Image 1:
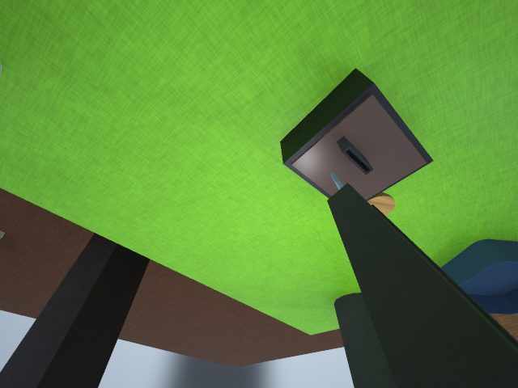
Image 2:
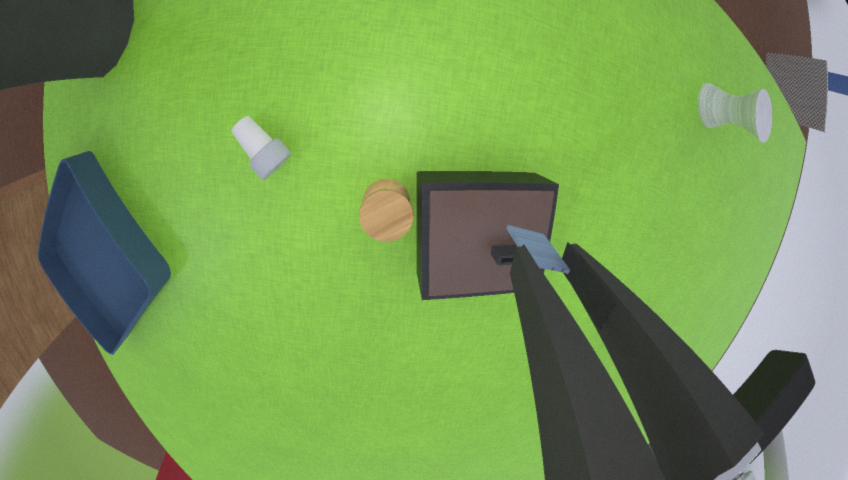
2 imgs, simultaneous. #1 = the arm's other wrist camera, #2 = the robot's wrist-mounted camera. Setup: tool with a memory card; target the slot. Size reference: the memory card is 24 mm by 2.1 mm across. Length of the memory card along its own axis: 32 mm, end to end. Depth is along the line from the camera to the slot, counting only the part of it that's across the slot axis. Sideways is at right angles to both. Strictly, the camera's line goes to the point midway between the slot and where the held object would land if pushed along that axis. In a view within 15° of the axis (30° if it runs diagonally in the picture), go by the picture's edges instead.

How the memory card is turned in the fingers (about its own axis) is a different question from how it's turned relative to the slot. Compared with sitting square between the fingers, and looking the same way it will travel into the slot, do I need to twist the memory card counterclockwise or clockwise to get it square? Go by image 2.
counterclockwise
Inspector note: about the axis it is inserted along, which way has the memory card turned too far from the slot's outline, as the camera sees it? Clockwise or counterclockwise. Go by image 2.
clockwise
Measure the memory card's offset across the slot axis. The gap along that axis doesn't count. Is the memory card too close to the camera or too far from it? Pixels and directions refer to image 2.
Too close
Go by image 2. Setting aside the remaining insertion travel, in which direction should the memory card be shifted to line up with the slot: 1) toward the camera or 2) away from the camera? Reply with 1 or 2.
2
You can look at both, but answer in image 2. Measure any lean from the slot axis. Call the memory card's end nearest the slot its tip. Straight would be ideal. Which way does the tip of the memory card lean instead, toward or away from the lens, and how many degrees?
Toward the lens, 7°
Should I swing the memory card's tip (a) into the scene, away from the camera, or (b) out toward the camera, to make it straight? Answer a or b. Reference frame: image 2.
a
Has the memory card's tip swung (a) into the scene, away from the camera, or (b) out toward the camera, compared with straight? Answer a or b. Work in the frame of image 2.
b
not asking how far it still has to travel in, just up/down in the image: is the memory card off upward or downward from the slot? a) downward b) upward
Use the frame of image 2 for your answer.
b
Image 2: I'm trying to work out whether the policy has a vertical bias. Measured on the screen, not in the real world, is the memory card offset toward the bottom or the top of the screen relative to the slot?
Top
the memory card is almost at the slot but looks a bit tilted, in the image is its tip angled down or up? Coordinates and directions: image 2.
its tip is angled up.
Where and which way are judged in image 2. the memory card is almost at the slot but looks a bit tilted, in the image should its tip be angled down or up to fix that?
its tip should be angled down.
